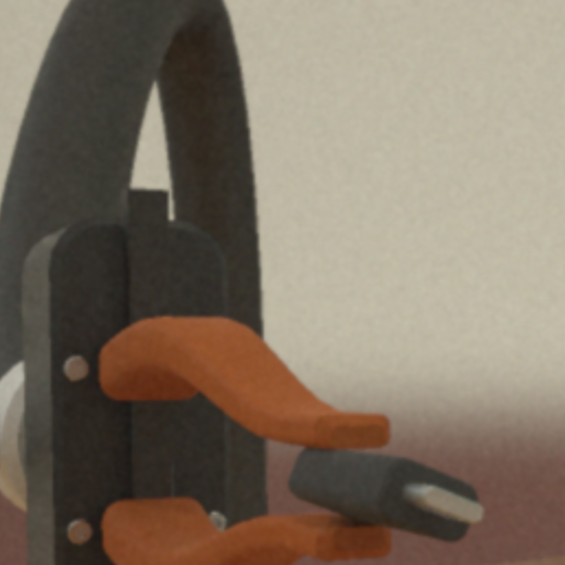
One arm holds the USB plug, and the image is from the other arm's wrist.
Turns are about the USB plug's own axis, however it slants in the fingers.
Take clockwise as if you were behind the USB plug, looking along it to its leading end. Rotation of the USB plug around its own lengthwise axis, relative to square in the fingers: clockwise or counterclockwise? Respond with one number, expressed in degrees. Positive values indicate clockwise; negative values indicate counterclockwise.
-23
